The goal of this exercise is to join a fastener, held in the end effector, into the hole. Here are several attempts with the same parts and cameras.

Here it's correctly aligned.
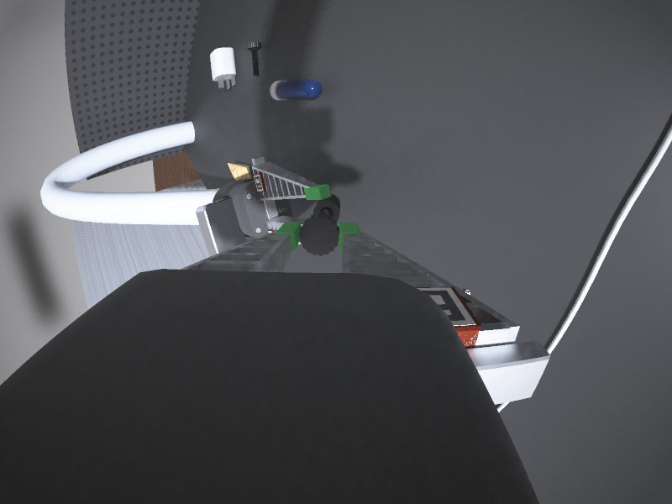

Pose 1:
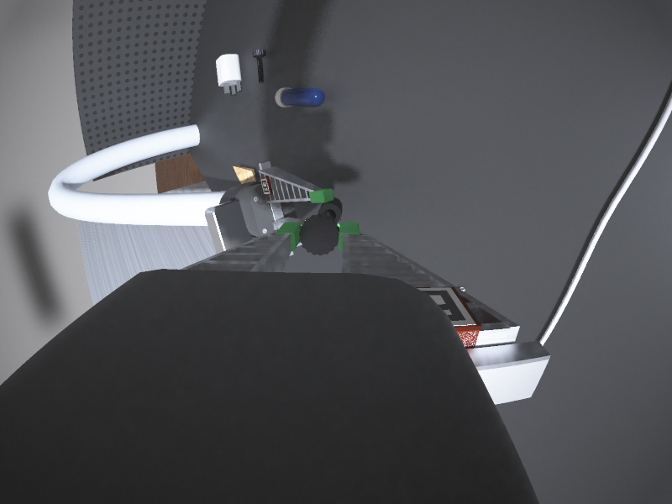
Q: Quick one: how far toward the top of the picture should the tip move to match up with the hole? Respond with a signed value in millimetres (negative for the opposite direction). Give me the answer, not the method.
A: -3.3
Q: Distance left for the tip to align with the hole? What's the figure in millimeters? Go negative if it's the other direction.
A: 0.0
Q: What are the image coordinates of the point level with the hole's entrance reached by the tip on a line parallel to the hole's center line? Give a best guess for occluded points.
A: (329, 210)
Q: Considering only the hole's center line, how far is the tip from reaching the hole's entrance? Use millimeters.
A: Can't tell exactly from nearly end-on: roughly 15 to 37 mm. A look from the side would help.

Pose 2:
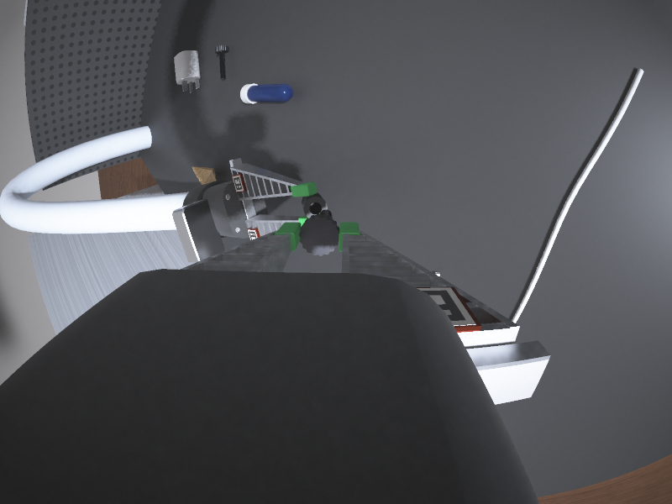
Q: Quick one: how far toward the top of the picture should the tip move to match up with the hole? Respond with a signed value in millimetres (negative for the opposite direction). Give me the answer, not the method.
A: -0.1
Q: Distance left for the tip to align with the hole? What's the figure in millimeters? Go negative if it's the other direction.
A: +4.2
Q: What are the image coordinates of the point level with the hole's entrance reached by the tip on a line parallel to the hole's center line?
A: (321, 208)
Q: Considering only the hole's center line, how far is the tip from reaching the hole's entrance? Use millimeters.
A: Can't tell exactly from nearly end-on: roughly 18 to 40 mm. A look from the side would help.

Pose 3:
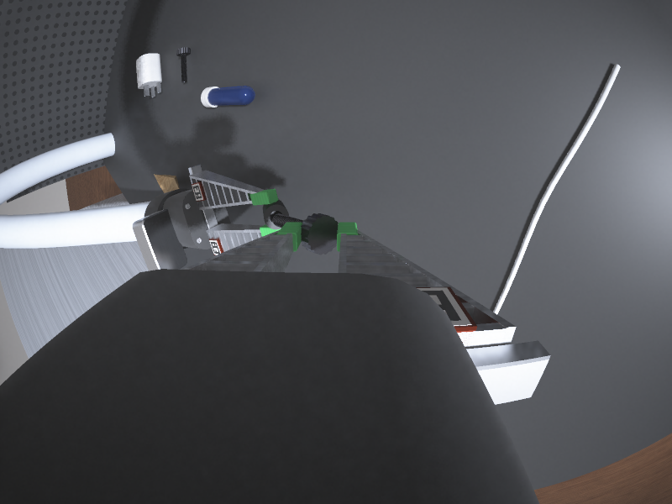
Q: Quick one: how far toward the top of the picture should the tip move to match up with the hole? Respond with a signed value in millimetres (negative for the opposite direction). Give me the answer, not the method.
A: -1.8
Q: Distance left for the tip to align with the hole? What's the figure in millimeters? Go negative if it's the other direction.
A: -0.1
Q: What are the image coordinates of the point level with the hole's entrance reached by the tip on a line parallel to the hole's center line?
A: (276, 214)
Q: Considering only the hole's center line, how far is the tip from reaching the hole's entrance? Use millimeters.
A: Can't tell exactly from nearly end-on: roughly 11 to 31 mm. A look from the side would help.

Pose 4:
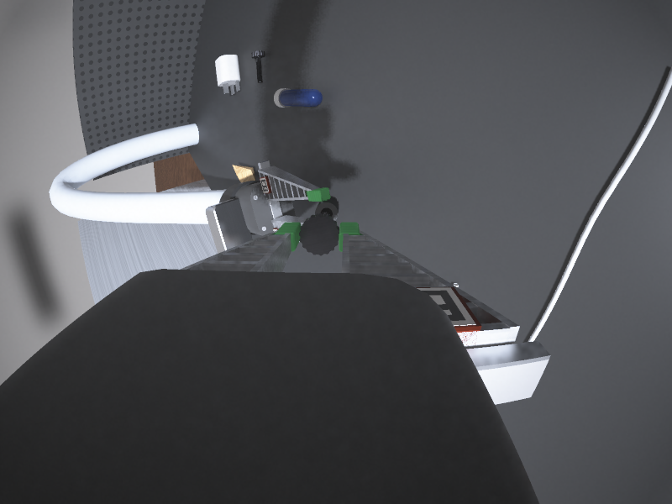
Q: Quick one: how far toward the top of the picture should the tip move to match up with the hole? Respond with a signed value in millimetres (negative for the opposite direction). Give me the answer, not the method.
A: -3.5
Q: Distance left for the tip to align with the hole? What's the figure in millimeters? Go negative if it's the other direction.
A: +1.1
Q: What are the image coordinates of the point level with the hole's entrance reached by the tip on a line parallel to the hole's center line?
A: (328, 209)
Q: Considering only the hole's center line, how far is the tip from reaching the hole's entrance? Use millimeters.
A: Can't tell exactly from nearly end-on: roughly 24 to 46 mm. A look from the side would help.

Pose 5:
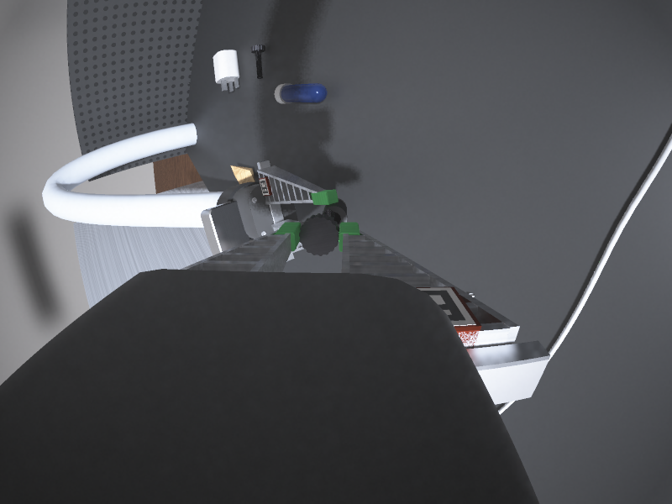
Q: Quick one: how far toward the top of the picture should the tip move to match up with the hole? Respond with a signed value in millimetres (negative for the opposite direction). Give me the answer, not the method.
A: -3.6
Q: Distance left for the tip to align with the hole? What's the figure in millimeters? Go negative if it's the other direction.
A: -3.1
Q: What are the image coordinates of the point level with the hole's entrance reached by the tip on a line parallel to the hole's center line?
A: (329, 213)
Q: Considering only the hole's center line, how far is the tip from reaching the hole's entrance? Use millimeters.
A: Can't tell exactly from nearly end-on: roughly 1 to 21 mm. A look from the side would help.

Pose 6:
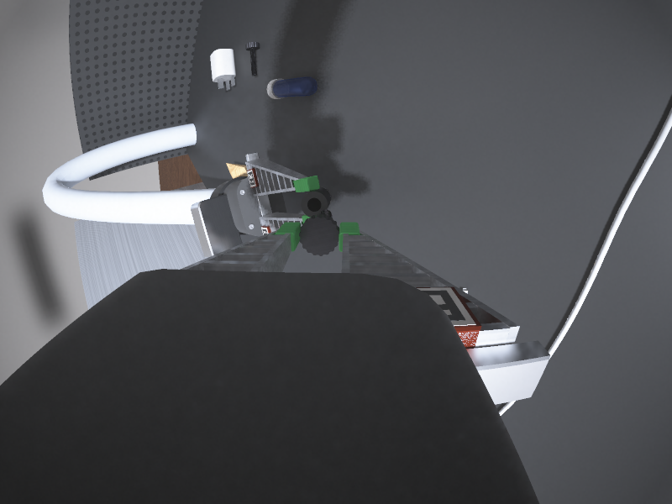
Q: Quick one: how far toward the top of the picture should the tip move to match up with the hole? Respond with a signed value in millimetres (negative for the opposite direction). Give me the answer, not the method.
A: +6.5
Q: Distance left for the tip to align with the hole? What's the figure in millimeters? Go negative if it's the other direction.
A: +7.3
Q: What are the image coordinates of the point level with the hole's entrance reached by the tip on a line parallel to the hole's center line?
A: (326, 215)
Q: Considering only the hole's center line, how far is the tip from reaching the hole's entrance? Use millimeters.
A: Can't tell exactly from nearly end-on: roughly 0 to 15 mm. A look from the side would help.

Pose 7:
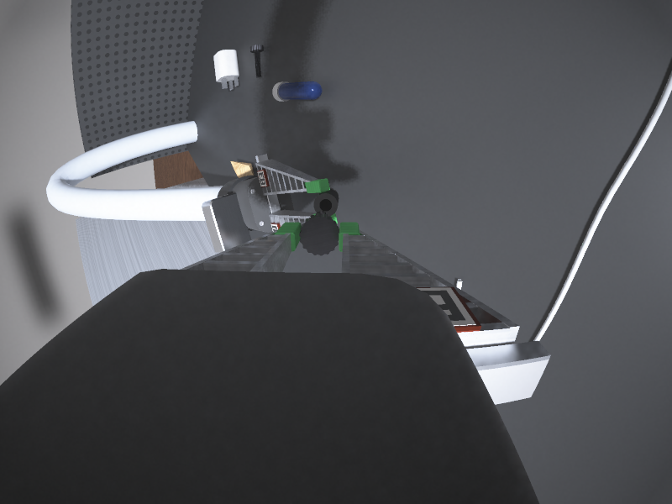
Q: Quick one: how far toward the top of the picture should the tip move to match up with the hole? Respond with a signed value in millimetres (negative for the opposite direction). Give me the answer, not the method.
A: +3.2
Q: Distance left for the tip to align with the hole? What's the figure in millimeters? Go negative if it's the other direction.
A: -1.3
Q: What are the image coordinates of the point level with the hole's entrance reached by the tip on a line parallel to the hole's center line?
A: (323, 209)
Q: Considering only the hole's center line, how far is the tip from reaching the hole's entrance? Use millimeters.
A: Can't tell exactly from nearly end-on: roughly 17 to 38 mm. A look from the side would help.
